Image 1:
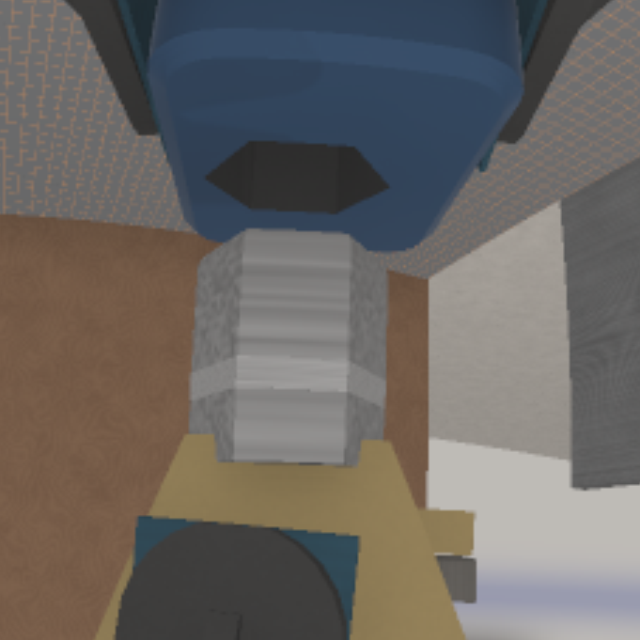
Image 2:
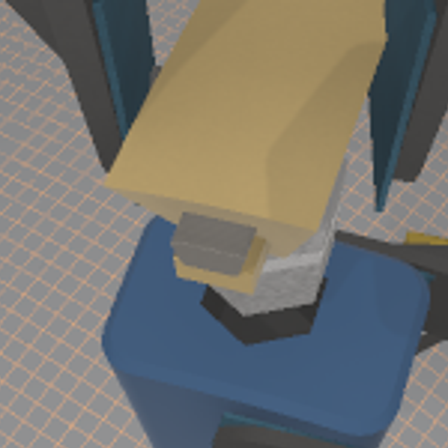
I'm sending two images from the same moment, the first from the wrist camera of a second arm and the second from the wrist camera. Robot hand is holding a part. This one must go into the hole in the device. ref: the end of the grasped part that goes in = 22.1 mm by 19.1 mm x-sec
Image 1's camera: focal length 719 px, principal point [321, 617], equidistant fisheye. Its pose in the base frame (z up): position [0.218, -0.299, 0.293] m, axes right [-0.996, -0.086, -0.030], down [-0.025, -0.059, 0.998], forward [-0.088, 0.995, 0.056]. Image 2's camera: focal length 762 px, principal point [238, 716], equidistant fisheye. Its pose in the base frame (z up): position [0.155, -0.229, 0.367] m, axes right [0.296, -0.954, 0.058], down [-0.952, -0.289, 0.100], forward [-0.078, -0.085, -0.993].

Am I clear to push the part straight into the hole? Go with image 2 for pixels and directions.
Yes. It's lined up and straight, so slide it straight in.
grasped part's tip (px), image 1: [293, 259]
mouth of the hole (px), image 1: [297, 180]
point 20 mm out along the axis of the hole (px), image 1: [290, 335]
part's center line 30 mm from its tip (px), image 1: [283, 514]
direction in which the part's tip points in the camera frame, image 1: [0.03, -0.99, -0.14]
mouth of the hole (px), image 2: [264, 291]
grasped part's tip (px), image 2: [264, 261]
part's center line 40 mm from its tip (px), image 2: [267, 99]
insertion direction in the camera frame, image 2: [0.03, -0.08, 1.00]
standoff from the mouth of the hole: 0.011 m
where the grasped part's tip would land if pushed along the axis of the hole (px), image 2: [264, 291]
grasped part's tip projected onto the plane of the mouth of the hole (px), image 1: [297, 180]
